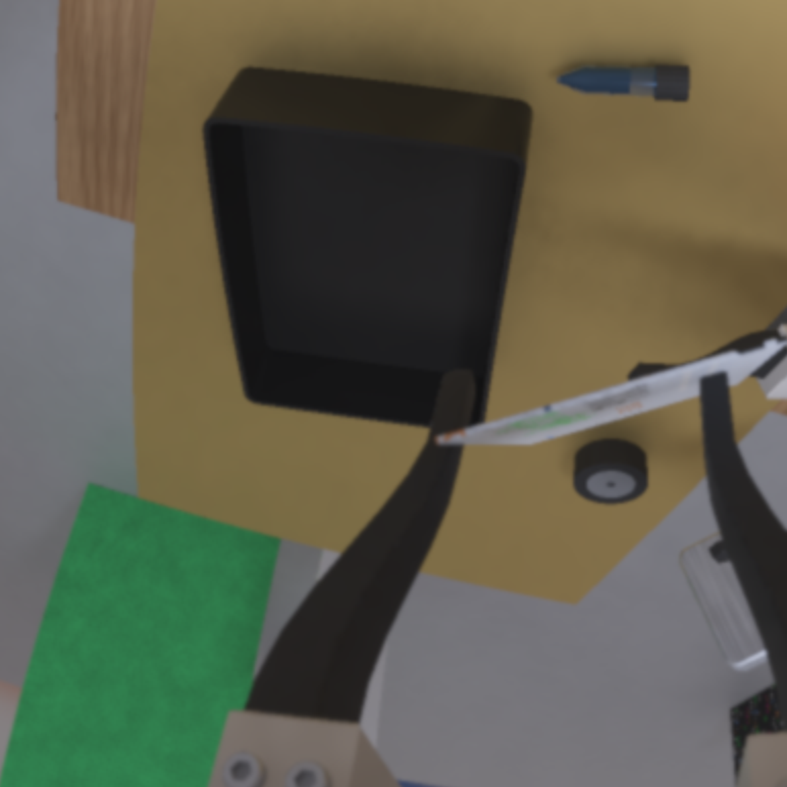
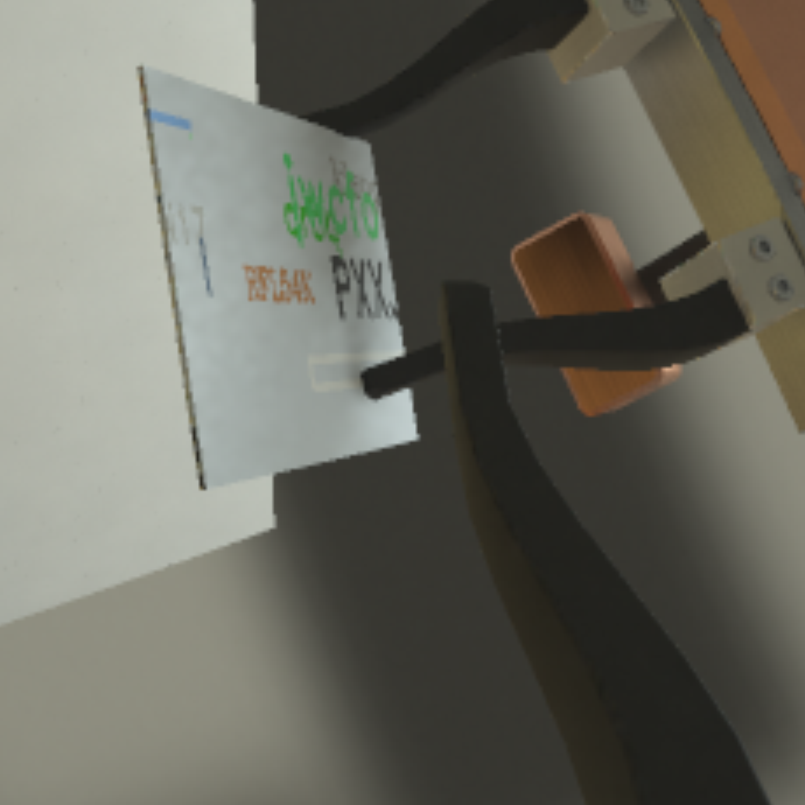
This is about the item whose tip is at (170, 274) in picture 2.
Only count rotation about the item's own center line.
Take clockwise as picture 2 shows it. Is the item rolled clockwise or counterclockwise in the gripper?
clockwise

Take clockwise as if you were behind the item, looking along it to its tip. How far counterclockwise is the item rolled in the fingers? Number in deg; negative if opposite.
16
